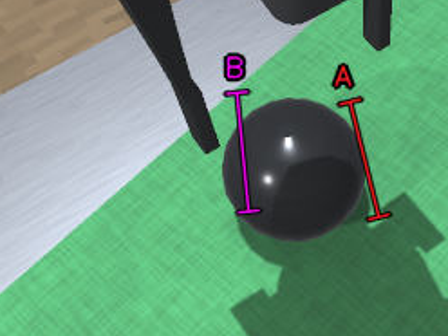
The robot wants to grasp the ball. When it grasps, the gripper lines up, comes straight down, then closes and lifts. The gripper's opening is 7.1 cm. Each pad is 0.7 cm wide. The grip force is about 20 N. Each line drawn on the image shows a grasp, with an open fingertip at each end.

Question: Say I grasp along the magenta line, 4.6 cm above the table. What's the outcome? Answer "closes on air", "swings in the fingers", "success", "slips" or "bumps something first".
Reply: bumps something first
